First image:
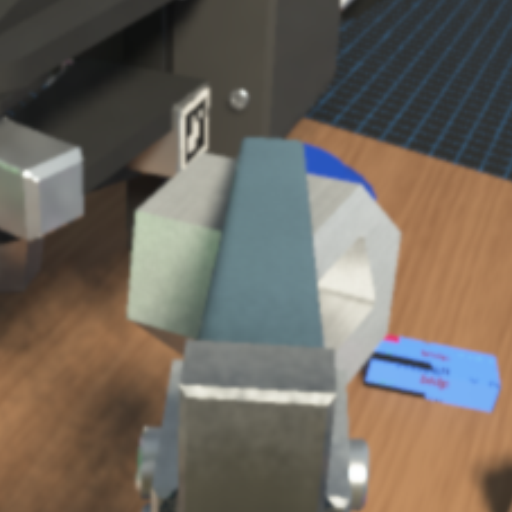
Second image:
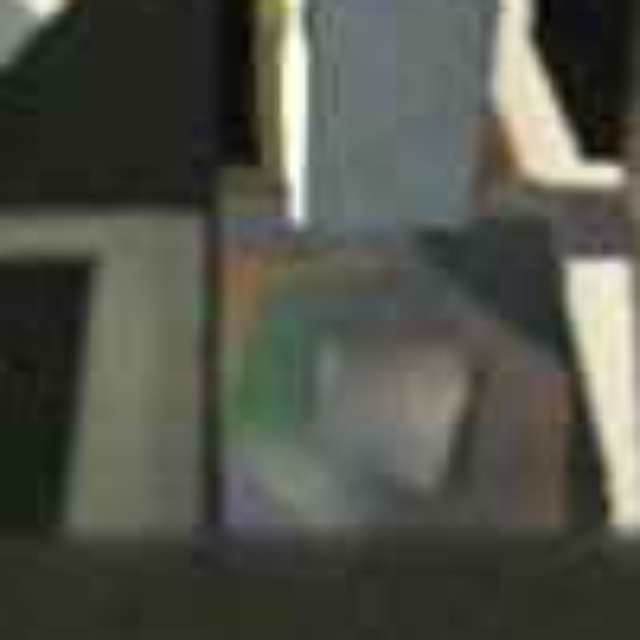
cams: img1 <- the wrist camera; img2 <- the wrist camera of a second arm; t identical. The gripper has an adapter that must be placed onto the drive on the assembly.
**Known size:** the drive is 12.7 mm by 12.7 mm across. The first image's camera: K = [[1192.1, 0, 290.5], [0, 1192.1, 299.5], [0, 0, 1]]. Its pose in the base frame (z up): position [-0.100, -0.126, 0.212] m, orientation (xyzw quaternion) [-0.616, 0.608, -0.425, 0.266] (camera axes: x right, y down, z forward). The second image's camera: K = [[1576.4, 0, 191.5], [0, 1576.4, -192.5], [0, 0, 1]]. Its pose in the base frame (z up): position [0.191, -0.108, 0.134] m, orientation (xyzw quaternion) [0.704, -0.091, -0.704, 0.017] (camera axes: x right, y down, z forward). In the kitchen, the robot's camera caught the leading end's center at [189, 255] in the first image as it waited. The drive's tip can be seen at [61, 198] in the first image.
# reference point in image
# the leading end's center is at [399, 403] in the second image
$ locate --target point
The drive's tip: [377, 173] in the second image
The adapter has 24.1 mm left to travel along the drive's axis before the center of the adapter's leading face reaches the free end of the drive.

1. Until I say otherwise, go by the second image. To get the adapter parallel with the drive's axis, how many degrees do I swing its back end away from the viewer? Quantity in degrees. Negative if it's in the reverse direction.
2
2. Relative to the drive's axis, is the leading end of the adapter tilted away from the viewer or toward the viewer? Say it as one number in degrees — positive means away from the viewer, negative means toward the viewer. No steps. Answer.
2
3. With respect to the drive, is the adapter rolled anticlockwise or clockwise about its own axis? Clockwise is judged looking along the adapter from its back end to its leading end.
Anticlockwise
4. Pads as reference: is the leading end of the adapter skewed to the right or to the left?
Right
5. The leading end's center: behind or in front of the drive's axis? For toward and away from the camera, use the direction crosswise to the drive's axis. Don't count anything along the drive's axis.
In front
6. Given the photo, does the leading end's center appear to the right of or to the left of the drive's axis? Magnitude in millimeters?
3.0 mm right
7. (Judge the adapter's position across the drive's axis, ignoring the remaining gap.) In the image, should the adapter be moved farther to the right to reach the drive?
No
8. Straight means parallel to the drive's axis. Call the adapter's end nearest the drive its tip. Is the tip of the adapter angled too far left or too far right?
Too far right
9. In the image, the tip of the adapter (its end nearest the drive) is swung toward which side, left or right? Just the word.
right
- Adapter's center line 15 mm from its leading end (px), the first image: [269, 276]
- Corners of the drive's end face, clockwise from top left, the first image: [35, 179], [83, 157], [85, 215], [39, 239]
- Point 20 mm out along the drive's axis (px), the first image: [157, 238]
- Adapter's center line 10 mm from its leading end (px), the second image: [376, 476]
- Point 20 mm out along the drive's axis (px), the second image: [366, 343]
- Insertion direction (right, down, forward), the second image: [-0.02, -0.82, -0.57]
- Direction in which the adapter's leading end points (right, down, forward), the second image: [0.12, -0.82, -0.56]
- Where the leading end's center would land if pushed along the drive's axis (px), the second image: [417, 202]
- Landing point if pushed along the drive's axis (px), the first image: [74, 206]
